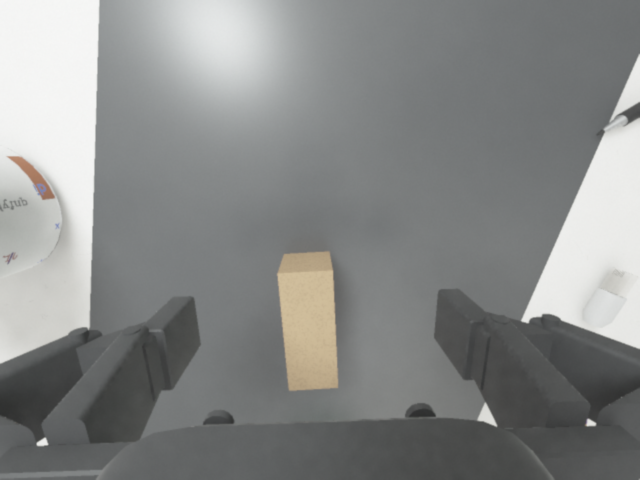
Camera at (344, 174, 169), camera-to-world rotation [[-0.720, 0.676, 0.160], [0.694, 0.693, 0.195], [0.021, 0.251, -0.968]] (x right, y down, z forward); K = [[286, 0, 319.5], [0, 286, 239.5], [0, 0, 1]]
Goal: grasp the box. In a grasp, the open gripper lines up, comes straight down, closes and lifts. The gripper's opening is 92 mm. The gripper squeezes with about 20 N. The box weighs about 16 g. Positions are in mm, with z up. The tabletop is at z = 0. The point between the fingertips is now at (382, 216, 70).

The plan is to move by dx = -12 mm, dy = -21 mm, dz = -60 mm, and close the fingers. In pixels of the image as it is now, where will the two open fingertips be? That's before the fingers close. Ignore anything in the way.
(224, 228) and (385, 224)

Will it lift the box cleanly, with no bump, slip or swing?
No
